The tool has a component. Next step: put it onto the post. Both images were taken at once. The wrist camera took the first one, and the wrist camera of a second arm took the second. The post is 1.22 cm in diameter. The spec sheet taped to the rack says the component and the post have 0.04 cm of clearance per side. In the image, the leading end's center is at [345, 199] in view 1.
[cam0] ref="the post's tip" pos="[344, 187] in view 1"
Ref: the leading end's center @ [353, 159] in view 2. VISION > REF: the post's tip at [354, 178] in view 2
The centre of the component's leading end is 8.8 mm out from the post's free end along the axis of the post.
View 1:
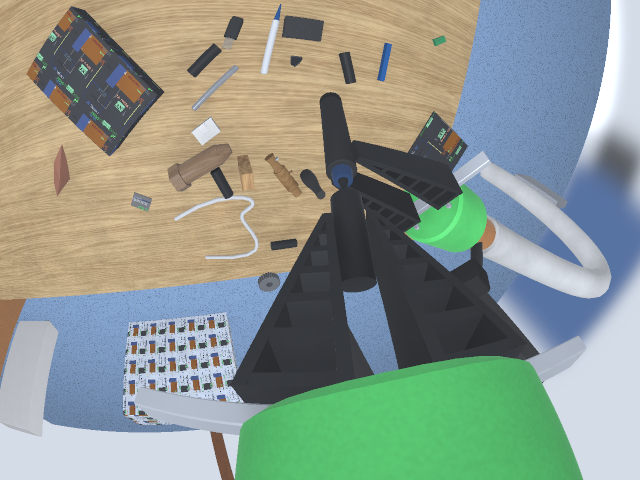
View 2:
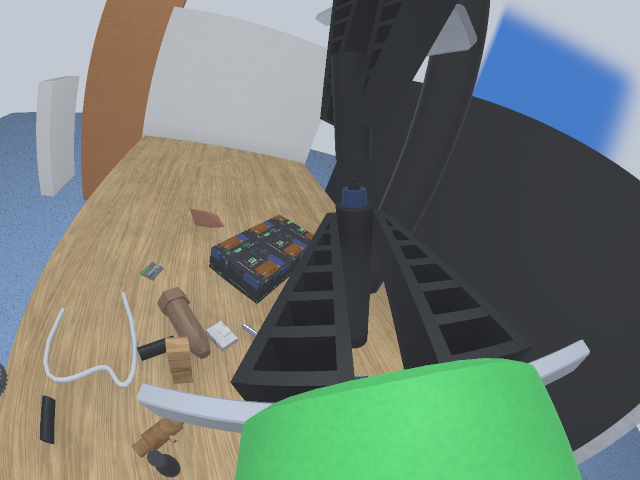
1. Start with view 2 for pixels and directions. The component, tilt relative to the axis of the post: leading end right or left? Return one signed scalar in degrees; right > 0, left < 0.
0
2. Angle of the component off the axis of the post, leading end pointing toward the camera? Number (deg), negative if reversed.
0
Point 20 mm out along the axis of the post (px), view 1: [348, 216]
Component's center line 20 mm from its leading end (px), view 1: [350, 230]
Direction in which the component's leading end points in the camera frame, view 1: [-0.07, -0.83, 0.55]
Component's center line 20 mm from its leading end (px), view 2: [352, 116]
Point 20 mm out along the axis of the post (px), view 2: [353, 135]
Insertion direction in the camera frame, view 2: [0.05, 0.90, 0.43]
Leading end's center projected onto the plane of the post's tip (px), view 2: [354, 178]
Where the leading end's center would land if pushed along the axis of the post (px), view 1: [344, 187]
